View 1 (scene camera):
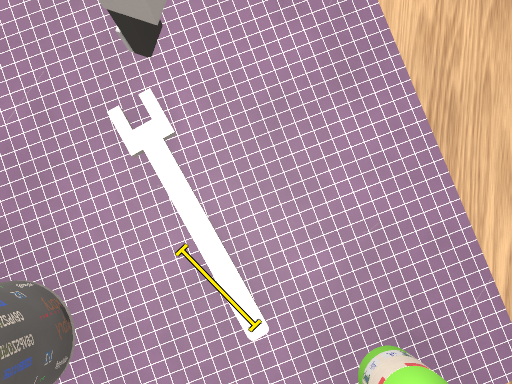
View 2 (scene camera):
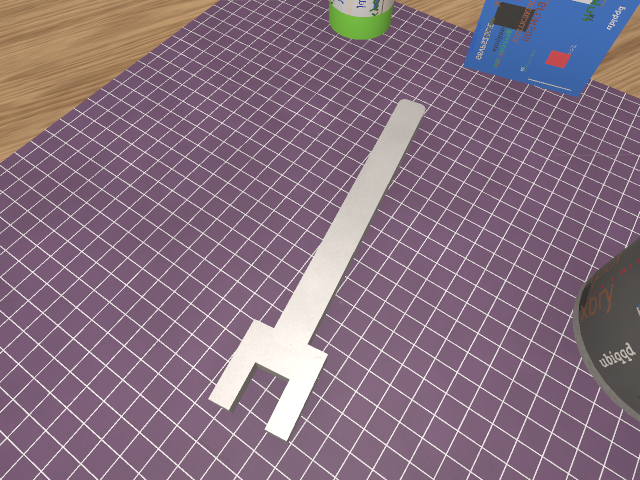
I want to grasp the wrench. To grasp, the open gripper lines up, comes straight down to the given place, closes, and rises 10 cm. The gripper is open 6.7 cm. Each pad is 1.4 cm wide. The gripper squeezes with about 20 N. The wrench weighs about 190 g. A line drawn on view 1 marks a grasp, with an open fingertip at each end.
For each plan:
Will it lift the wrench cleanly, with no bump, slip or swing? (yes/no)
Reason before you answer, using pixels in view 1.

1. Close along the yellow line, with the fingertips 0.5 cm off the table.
Open fingertips: (181, 249) and (255, 325)
Way in: a finger hits the wrench at (249, 335).
Answer: no
